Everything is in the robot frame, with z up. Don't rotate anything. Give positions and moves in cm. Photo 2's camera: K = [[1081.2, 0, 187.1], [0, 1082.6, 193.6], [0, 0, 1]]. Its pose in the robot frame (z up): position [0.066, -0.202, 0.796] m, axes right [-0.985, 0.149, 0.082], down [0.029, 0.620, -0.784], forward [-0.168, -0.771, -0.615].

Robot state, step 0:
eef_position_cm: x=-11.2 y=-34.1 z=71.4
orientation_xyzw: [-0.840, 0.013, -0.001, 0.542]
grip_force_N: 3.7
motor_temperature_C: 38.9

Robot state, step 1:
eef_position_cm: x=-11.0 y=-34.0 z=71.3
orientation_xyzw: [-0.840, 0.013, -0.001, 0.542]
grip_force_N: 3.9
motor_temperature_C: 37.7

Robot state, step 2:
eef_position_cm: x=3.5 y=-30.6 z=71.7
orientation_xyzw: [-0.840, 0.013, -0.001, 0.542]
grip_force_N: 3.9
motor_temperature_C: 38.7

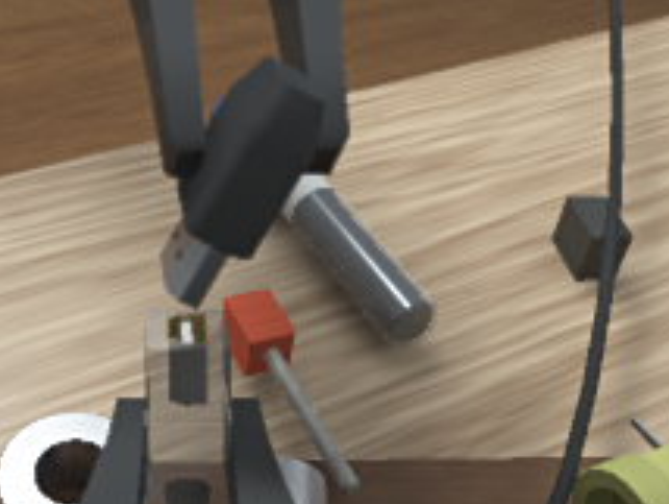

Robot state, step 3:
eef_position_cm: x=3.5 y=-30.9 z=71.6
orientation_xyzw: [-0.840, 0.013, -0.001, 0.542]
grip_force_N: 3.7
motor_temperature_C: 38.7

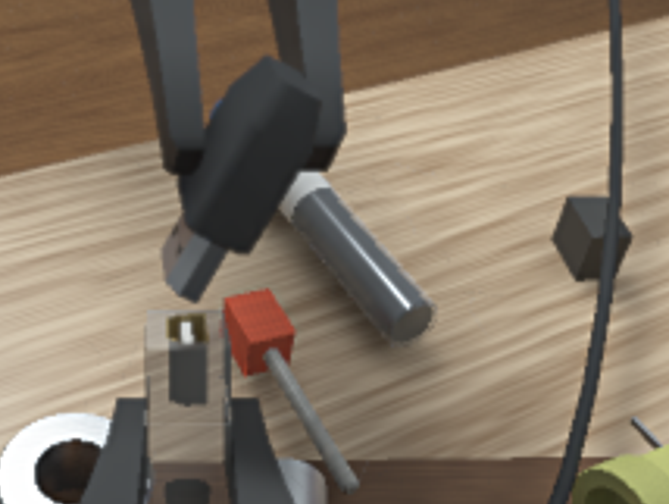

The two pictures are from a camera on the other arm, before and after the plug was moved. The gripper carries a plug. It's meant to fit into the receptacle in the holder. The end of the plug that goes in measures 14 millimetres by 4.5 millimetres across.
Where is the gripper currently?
x=3.5 y=-30.9 z=71.6

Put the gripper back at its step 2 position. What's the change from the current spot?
x=0.0 y=0.3 z=0.1

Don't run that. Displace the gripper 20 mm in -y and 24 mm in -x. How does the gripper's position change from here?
x=-2.4 y=-2.0 z=0.0
